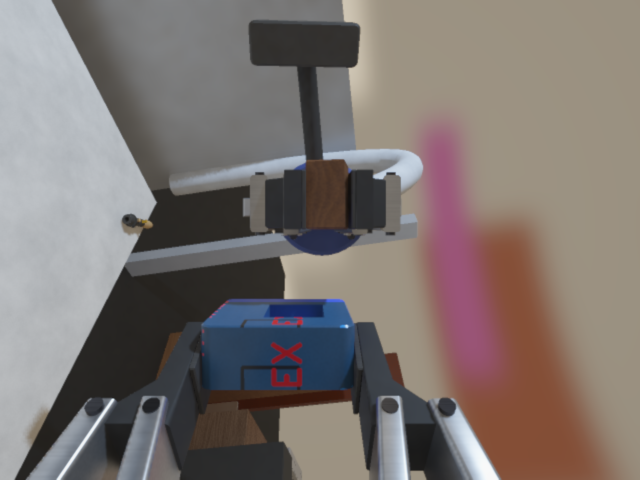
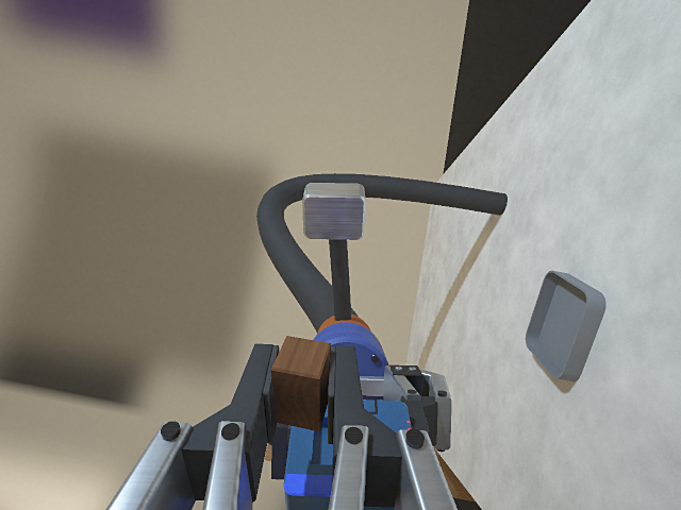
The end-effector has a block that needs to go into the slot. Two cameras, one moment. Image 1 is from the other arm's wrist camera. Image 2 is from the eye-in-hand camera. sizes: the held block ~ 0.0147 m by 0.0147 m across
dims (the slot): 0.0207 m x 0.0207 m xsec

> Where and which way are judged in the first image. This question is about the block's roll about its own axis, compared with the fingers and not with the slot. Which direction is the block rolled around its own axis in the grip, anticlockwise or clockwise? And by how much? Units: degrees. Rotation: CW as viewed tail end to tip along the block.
Clockwise, 11°

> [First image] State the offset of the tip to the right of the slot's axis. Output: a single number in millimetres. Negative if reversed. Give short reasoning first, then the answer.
Tip at (327, 229), slot at (295, 310)
Gap along the axis ≈ 29.5 mm
Pushed straight in, it lands at (327, 304)
Its miss has a component of 32.6 px to the right
Scale that way ≈ 2.64 px/mm
Offset = 32.6 / 2.64 = 12.3 mm
=> 12.3

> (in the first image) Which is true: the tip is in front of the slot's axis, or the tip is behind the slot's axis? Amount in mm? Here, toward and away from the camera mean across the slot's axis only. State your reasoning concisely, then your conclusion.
The first image: tip at (327, 229), slot at (295, 310)
The second image: tip at (304, 409), slot at (339, 440)
Let g be the gap along the axis, d the offset away from the first image's camera, and s the offset to the right in the first image
s ≈ 12.3 mm
In the first image it looks 30.9 mm out along the axis: 0.97 g + 0.23 d - 0.01 s = 30.9
In the second image it looks 8.9 mm out along the axis: 0.58 g - 0.82 d - 0.01 s = 8.9
Solving: g = 29.6 mm, d = 9.9 mm
=> Behind, 9.9 mm

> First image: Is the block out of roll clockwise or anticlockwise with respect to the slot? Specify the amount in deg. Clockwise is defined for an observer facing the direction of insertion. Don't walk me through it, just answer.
Clockwise, 11°

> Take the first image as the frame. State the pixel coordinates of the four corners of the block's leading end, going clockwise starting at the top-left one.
(307, 228), (343, 228), (346, 229), (314, 229)

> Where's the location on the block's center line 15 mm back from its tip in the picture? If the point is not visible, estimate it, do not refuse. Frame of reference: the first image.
(327, 190)

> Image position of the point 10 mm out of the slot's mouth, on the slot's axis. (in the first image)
(295, 283)

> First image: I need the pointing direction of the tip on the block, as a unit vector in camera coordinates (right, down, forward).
[0.00, 1.00, -0.01]

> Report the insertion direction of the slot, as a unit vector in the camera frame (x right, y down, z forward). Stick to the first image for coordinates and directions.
[0.00, 1.00, 0.03]

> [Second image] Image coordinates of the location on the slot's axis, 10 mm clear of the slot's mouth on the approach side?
(339, 423)

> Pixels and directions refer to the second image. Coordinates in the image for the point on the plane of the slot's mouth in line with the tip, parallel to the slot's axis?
(306, 462)

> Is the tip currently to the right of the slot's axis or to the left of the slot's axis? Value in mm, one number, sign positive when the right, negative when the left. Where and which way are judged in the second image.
-12.8

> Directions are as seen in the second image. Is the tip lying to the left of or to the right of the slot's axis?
Left
